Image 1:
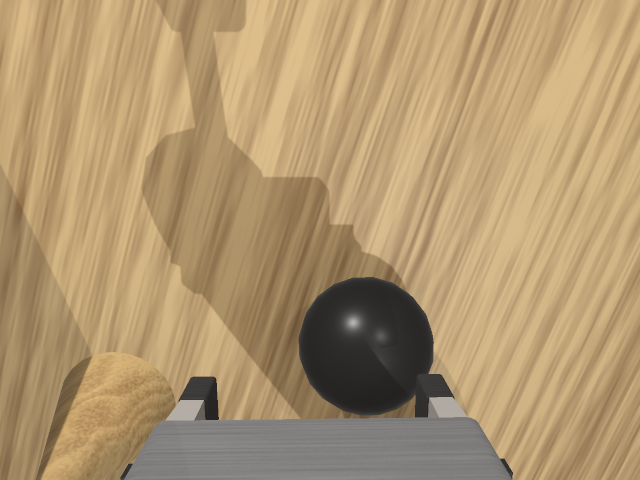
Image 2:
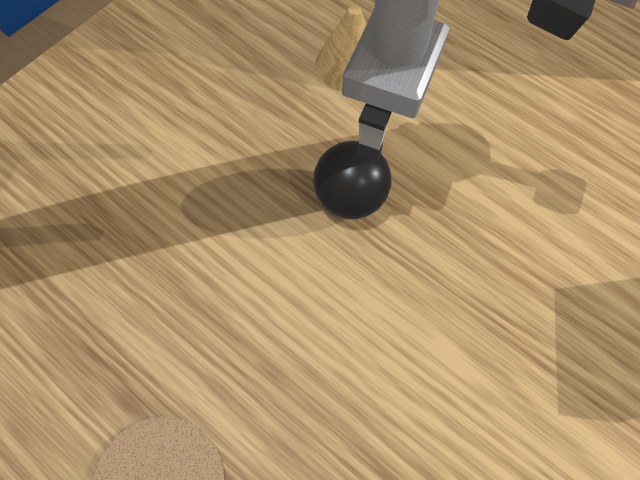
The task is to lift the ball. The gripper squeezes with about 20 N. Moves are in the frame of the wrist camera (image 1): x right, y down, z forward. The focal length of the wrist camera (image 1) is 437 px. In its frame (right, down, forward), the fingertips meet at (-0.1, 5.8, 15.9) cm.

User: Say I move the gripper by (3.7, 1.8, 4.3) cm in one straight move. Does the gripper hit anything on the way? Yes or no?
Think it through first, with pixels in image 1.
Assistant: Path of the gripper's tip: (316, 397) to (397, 403)
Height above the table: 11.1 cm to 7.3 cm
Nothing is in the way.
Answer: No

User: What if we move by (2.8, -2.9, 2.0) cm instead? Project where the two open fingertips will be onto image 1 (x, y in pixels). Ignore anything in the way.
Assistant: (297, 311) and (471, 309)
